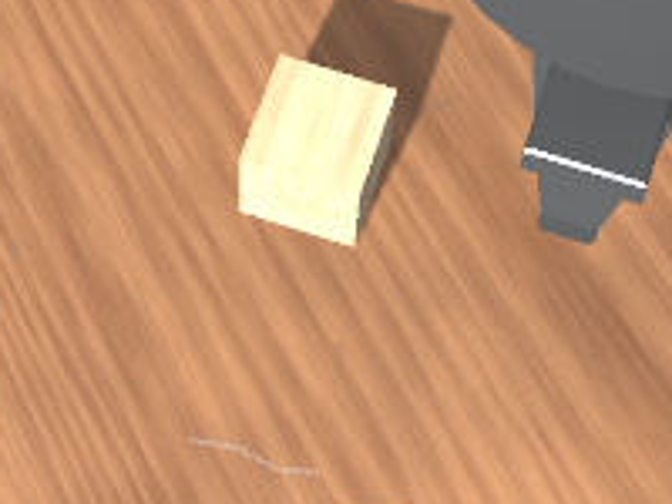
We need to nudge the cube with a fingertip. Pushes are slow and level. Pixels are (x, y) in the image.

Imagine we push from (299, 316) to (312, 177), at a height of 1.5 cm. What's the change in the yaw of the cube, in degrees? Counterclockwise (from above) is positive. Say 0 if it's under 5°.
0

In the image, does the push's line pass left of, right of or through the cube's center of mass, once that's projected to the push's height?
Through it

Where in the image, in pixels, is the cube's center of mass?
(317, 151)

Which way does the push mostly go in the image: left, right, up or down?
up
